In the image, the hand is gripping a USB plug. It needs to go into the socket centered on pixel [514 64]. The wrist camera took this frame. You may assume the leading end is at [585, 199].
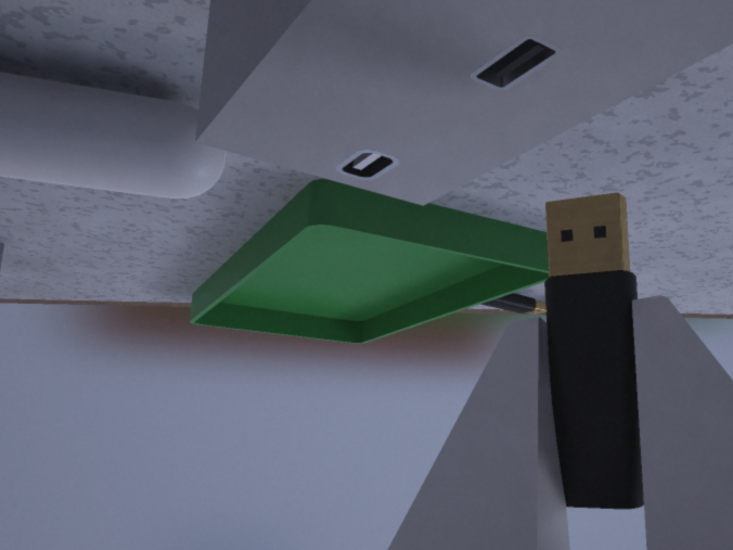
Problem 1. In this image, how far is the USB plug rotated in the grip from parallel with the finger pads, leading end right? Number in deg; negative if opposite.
6
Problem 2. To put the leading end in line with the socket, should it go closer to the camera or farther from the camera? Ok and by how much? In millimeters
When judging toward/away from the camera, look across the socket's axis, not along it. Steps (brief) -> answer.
Leading end at [585, 199], socket at [514, 64]
Gap along the axis ≈ 14.4 mm
Pushed straight in, it lands at [585, 114]
Its miss has a component of 50.2 px farther from the camera
Scale that way ≈ 3.44 px/mm
Offset = 50.2 / 3.44 = 14.6 mm
So: Closer, 14.6 mm
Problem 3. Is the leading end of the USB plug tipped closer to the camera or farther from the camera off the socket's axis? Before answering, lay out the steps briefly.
If it were straight, the USB plug would be seen about 69° from end-on
It's seen about 79° from end-on
Its rear end leans 79 - 69 = 10° farther from the camera, so its leading end points closer to the camera
So: Closer
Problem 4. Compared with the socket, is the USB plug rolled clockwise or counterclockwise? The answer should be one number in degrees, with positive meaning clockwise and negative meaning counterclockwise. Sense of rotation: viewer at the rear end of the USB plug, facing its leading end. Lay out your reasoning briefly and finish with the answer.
Across its leading end, its midline runs from [549, 203] to [623, 194]
Matched to the socket, that would run from [559, 205] to [613, 191]
So it's rolled about 29° clockwise
So: 29
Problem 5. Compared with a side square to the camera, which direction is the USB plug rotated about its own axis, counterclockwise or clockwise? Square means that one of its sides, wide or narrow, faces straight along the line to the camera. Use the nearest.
Counterclockwise
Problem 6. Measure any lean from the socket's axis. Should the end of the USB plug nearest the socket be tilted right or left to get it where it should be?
right
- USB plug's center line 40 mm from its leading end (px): [599, 454]
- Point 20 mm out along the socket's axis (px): [512, 198]
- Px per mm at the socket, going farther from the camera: 3.9
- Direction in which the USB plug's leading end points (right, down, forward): [-0.06, -1.00, 0.01]
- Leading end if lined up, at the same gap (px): [512, 159]
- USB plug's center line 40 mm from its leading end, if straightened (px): [585, 458]
